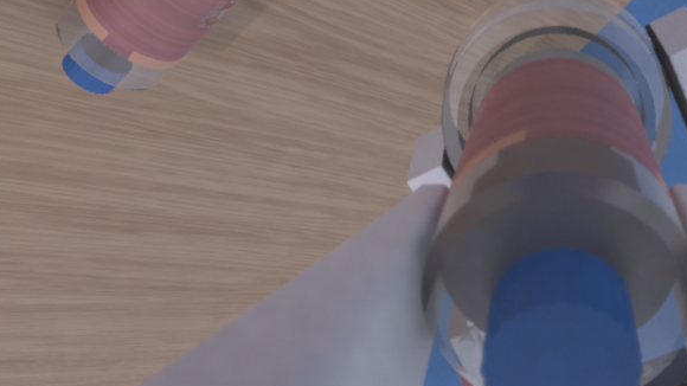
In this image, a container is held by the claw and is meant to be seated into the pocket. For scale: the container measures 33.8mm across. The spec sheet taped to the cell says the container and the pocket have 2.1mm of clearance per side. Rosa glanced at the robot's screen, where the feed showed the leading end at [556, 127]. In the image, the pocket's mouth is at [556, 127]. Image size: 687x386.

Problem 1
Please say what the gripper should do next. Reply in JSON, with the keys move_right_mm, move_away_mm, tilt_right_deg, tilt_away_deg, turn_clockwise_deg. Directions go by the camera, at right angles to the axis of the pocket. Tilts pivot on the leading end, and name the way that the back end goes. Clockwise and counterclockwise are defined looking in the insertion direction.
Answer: {"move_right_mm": 0.0, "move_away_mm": 0.0, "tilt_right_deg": 0, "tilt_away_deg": 0, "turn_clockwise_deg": 0}
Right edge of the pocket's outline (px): [646, 127]
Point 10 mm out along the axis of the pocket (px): [556, 142]
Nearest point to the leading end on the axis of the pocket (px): [556, 127]
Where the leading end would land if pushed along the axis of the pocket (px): [556, 127]
